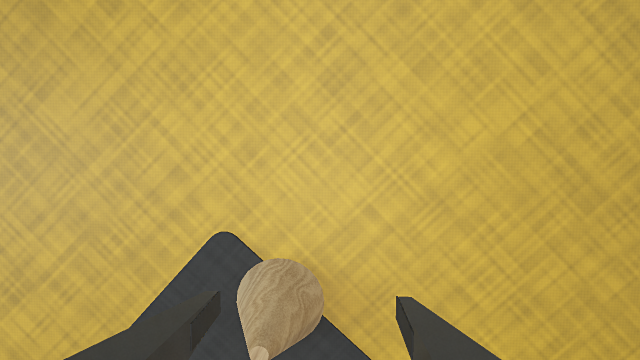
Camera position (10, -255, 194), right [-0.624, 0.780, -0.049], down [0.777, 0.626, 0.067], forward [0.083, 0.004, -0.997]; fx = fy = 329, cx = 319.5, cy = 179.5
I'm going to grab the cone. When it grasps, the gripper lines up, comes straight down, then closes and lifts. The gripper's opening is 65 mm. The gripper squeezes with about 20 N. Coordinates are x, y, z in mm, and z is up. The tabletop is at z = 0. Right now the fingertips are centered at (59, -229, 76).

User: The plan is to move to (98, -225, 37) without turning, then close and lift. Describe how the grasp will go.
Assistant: It's held firmly, and lifts cleanly.

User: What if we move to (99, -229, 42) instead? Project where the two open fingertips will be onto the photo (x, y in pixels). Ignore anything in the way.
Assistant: (195, 332) and (329, 337)

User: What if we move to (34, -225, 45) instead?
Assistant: (283, 236) and (426, 239)
